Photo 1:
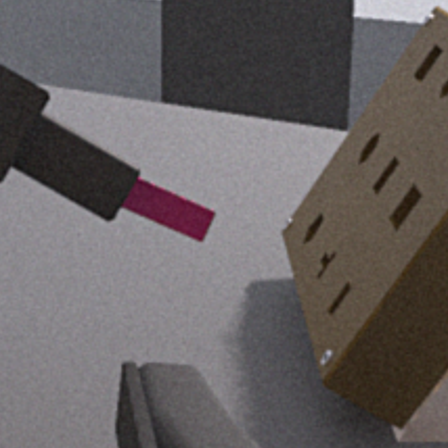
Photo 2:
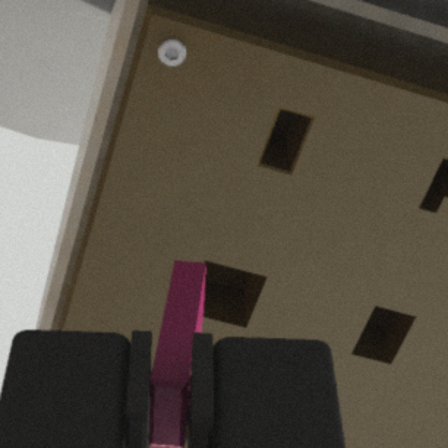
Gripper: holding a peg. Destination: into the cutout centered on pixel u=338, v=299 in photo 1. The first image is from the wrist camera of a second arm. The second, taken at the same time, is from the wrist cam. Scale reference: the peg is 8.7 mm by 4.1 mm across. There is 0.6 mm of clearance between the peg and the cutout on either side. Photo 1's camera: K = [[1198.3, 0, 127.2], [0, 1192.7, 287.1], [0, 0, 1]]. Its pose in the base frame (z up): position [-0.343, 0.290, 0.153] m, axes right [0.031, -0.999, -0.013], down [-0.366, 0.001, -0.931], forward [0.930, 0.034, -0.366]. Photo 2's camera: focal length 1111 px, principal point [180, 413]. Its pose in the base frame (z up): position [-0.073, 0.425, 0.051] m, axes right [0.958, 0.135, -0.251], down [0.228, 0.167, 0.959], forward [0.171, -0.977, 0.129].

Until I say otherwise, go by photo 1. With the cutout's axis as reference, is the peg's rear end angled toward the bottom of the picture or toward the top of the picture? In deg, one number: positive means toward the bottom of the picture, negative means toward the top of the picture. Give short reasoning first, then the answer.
Leading end at [208, 227]
20 mm back along its center line: [138, 196]
If it were straight, that would be at [141, 188]
The difference has a component of 7.9 px toward the bottom of the picture
At about 3.94 px/mm, that's 7.9 / 3.94 = 2.0 mm
Its rear end leans asin(2.0 / 20) = 6° that way, so its leading end points toward the top of the picture
=> +6
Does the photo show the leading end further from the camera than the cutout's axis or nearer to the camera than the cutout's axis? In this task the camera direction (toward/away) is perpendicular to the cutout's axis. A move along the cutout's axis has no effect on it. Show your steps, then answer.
Photo 1: leading end at [208, 227], cutout at [338, 299]
Photo 2: leading end at [189, 289], cutout at [285, 141]
Let g be the gap along the axis, d the offset away from photo 1's camera, and s the offset downward in photo 1
s ≈ 0.5 mm
In photo 1 it looks 38.0 mm out along the axis: 0.95 g + 0.31 d = 38.0
In photo 2 it looks -15.0 mm across the axis (right is positive): 0.98 d + 0.2 s = -15.0
Solving: g = 45.0 mm, d = -15.4 mm
=> Nearer
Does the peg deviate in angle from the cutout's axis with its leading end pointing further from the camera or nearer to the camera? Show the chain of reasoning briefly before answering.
If it were straight, the peg would be seen about 79° from end-on
It's seen about 75° from end-on
Its rear end leans 79 - 75 = 4° nearer to the camera, so its leading end points further from the camera
=> Further
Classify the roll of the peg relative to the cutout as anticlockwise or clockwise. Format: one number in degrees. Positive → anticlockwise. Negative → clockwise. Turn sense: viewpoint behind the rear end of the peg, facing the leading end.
+15
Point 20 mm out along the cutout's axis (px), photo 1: [277, 264]
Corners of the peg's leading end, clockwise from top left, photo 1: [213, 212], [215, 214], [203, 241], [200, 239]
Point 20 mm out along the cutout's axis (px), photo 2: [293, 202]
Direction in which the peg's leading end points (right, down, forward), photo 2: [0.09, -0.56, 0.83]
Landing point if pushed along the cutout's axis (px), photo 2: [191, 136]
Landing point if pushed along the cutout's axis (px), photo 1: [353, 310]
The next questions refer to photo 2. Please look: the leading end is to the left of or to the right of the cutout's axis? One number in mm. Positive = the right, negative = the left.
-15.2
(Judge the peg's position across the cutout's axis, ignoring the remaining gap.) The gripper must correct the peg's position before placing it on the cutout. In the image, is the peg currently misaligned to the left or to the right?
To the left
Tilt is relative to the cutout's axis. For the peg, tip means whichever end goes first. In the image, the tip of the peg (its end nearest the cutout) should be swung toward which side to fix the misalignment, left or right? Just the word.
left
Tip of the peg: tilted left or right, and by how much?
Right by 4°
